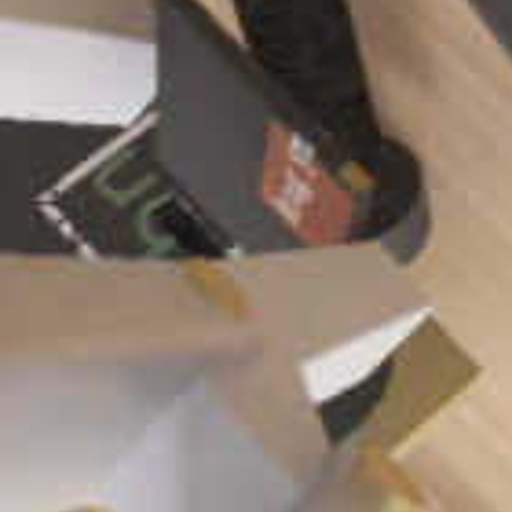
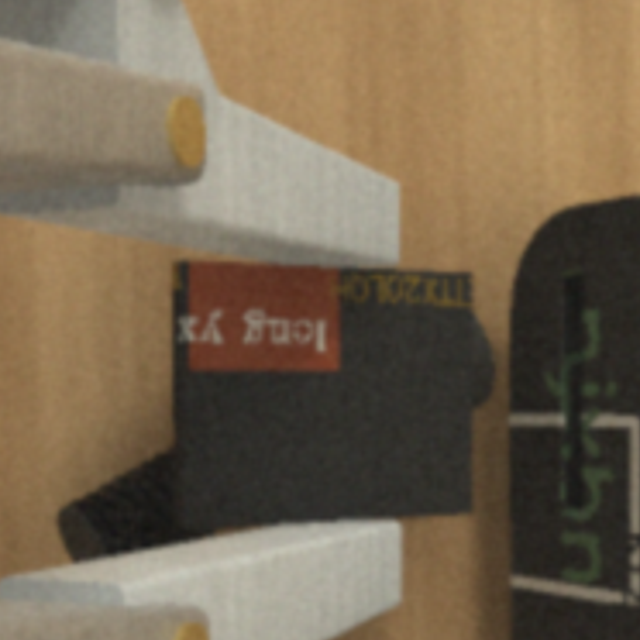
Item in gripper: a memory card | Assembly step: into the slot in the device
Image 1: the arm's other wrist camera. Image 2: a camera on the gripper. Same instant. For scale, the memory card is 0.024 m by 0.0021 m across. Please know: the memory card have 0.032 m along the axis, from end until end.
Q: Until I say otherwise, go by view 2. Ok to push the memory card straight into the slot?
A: Yes. It's lined up and straight, so guide it straight in.
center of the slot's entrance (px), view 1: (237, 284)
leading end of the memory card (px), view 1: (242, 237)
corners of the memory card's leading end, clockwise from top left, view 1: (155, 157), (171, 145), (333, 319), (317, 333)
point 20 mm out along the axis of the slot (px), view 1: (248, 209)
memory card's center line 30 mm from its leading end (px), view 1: (261, 95)
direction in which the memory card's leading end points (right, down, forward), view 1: [-0.05, 0.39, 0.92]
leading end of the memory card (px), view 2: (468, 393)
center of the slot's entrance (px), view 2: (571, 393)
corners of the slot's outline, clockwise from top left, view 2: (562, 274), (580, 272), (581, 512), (563, 510)
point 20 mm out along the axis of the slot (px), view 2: (413, 394)
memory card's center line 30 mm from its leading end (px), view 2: (197, 395)
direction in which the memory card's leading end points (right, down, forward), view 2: [0.85, -0.02, 0.52]
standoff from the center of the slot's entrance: 13.5 mm
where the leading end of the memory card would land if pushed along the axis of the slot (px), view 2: (573, 393)
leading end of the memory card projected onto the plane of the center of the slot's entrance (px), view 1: (236, 286)
